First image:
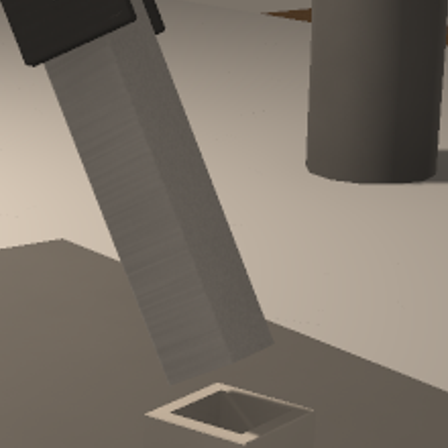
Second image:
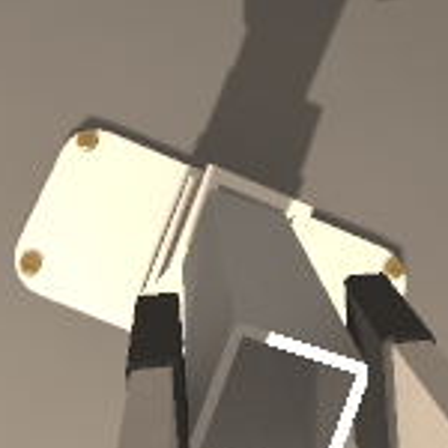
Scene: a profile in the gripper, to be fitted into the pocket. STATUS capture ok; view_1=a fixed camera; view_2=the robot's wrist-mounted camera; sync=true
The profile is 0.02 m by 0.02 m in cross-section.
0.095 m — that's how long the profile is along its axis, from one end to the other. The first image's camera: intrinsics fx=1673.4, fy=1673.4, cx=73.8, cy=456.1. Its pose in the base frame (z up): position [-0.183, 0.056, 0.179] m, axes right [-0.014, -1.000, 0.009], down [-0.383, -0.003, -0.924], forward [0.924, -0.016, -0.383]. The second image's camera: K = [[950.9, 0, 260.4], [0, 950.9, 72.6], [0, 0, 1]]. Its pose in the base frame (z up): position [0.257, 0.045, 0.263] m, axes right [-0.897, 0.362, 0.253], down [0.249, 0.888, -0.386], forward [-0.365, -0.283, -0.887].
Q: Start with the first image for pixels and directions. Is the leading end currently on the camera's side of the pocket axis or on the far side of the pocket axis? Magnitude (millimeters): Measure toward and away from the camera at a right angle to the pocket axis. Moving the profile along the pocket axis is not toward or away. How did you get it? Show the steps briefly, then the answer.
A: The first image: leading end at (222, 364), pocket at (230, 411)
The second image: leading end at (235, 242), pocket at (243, 236)
Let g be the gap along the axis, d the offset away from the first image's camera, and s the offset to the right in the first image
s ≈ -2.6 mm
In the first image it looks 10.9 mm out along the axis: 0.93 g + 0.36 d = 10.9
In the second image it looks -2.2 mm out along the axis: 0.33 g - 0.81 d + 0.48 s = -2.2
Solving: g = 9.7 mm, d = 5.1 mm
Final answer: Far side, 5.1 mm
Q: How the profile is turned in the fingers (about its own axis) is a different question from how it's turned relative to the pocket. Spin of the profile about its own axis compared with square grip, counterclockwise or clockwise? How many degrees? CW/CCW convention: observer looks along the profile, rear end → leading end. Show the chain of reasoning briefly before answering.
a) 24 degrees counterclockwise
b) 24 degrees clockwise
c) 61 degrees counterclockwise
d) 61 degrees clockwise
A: Across its leading end, its midline runs from (190, 376) to (255, 353)
Square in the fingers, that would run from (183, 379) to (261, 349)
So it's rolled about 24° clockwise
Final answer: b
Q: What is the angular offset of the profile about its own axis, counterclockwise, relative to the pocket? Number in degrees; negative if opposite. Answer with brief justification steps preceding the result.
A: Across its leading end, its midline runs from (190, 376) to (255, 353)
Matched to the pocket, that would run from (191, 375) to (253, 353)
So it's rolled about 4° counterclockwise
Final answer: 4
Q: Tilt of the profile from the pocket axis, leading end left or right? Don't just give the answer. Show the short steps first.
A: Leading end at (222, 364)
50 mm back along its center line: (144, 166)
If it were straight, that would be at (231, 155)
The difference has a component of 87.8 px left
At about 4.35 px/mm, that's 87.8 / 4.35 = 20.2 mm
Its rear end leans asin(20.2 / 50) = 24° that way, so its leading end points right
Final answer: Right
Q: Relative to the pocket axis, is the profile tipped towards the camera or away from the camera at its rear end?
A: Away
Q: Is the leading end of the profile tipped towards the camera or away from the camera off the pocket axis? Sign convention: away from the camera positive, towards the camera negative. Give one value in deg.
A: -16
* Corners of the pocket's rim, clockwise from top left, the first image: (169, 412), (220, 389), (292, 410), (241, 434)
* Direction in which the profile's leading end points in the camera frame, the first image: [0.37, 0.93, 0.07]
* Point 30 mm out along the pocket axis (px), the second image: (275, 204)
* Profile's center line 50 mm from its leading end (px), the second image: (252, 308)
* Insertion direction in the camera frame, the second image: [-0.25, 0.39, 0.89]
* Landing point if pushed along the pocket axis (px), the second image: (226, 251)
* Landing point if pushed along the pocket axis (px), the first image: (220, 403)
